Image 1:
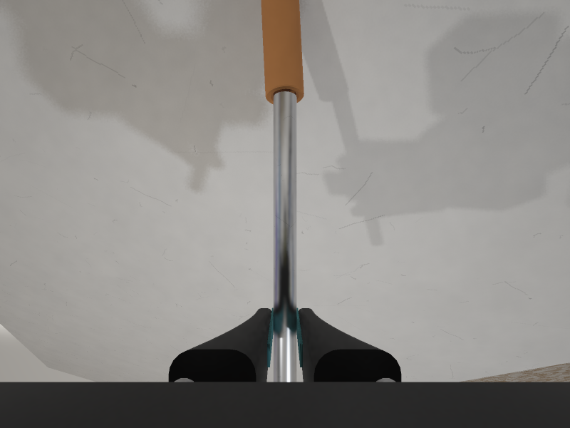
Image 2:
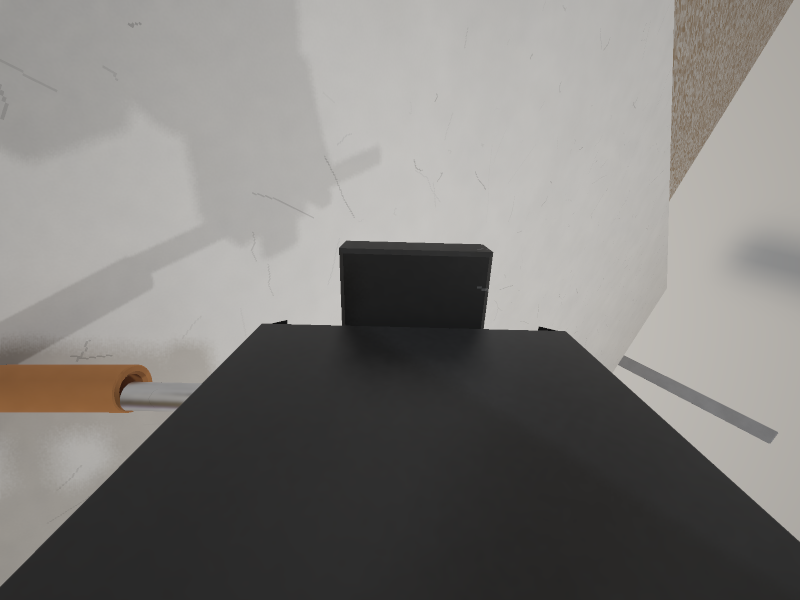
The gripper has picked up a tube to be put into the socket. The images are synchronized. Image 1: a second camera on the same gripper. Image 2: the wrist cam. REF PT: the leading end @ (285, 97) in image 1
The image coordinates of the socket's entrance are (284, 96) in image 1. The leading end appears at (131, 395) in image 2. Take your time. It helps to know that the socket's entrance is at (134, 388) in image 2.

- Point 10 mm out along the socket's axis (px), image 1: (285, 120)
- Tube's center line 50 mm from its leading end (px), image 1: (285, 223)
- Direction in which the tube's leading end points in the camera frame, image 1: [0.00, -1.00, 0.00]
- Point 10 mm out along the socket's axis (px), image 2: (162, 388)
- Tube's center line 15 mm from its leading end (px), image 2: (177, 397)
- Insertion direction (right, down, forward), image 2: [-1.00, 0.01, 0.04]
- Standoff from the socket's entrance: 3 mm
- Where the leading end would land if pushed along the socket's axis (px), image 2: (124, 395)
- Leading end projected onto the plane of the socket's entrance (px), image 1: (284, 91)

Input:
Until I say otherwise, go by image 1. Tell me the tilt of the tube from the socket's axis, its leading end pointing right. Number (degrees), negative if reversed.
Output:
3

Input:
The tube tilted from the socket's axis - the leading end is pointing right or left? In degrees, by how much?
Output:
Right, 3 degrees

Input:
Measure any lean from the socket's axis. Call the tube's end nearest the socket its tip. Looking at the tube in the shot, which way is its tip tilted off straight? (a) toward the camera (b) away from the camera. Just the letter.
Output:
a

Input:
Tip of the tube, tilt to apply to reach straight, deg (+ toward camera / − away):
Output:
-2°

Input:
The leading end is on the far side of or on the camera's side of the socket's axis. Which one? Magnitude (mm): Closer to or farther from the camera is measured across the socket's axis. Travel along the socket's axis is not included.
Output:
Camera's side, 4 mm

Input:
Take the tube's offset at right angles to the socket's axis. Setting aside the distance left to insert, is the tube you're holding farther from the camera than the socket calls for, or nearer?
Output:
Nearer

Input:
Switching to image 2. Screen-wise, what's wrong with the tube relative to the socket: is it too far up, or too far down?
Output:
It's too far down on the screen.
